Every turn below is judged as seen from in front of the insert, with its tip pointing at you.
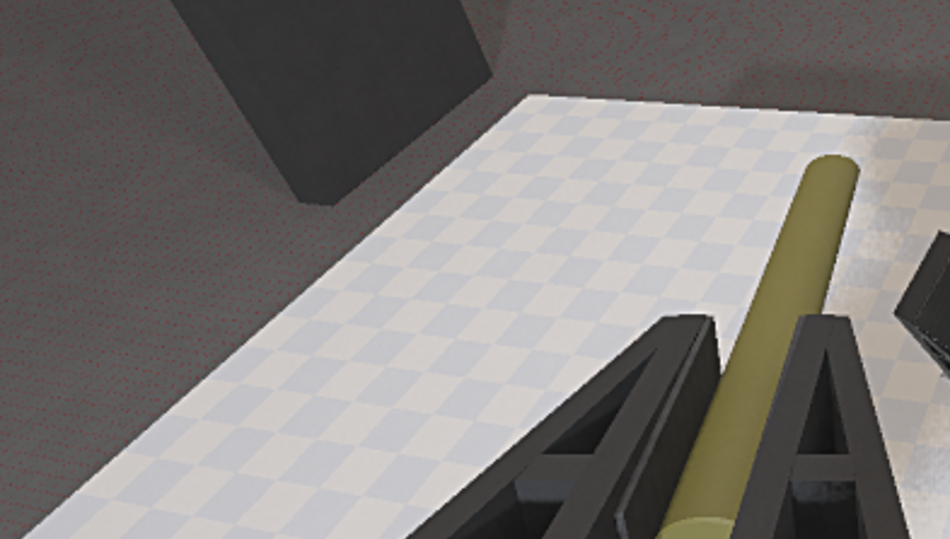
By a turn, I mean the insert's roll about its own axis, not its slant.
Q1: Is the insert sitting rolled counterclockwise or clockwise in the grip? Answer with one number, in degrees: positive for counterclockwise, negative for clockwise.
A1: -4.7
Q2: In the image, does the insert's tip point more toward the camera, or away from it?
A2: Away
